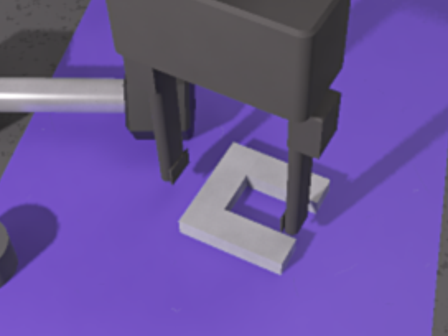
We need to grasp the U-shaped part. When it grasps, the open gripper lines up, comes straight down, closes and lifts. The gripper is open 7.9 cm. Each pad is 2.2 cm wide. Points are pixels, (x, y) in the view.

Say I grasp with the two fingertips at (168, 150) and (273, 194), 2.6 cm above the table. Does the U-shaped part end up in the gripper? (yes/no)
no
